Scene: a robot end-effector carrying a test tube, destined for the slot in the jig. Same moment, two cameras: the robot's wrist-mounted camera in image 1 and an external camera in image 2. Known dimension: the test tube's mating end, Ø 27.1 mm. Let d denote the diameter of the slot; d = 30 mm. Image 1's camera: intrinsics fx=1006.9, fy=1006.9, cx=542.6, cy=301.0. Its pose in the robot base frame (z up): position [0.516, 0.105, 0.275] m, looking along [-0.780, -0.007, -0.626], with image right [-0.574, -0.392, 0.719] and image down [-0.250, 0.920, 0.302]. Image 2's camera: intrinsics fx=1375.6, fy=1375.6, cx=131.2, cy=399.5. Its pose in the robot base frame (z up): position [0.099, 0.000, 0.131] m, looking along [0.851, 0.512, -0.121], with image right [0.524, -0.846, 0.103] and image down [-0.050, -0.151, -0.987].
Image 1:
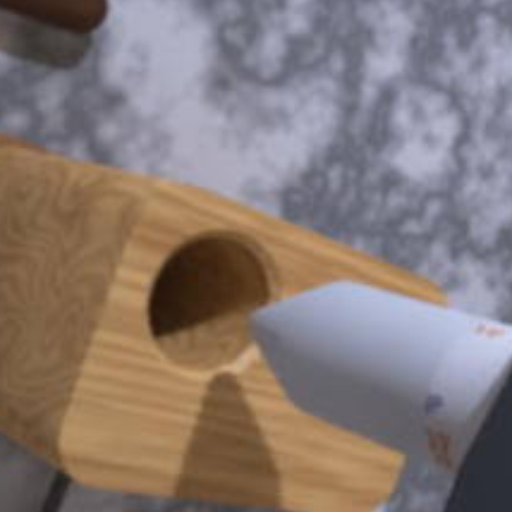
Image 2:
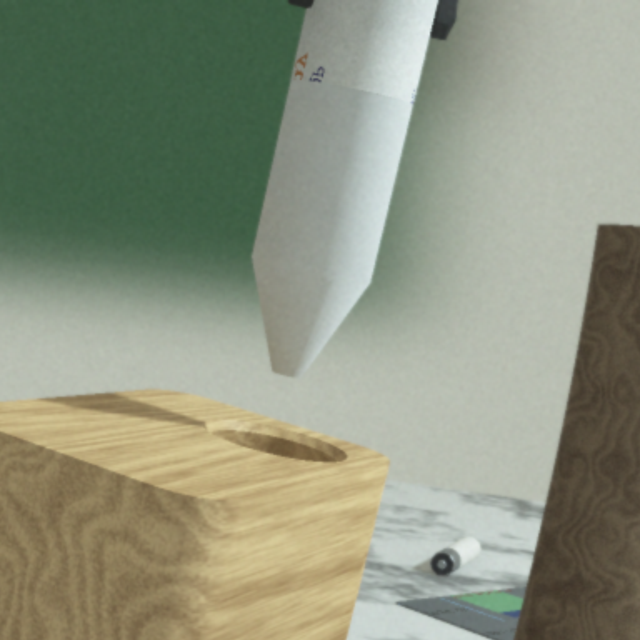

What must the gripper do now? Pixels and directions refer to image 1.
It's lined up and straight, so slide it straight in.
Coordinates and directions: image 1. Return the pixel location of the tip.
[262, 323]
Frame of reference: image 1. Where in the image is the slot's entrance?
[217, 306]
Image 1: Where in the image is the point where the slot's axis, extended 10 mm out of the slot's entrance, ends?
[243, 315]
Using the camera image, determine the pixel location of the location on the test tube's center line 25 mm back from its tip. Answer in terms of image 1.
[338, 350]
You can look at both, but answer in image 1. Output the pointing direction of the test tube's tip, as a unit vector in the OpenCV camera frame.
[-0.76, -0.19, 0.62]
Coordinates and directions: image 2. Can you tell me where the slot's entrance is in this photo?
[275, 440]
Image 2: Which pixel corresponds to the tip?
[286, 374]
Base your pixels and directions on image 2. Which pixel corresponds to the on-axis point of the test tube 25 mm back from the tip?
[311, 266]
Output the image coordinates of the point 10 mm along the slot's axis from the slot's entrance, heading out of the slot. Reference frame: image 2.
[284, 398]
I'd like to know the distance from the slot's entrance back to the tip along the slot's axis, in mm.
16
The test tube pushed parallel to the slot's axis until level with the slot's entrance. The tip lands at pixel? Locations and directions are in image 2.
[271, 439]
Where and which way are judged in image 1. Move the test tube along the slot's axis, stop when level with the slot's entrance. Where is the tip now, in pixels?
[220, 309]
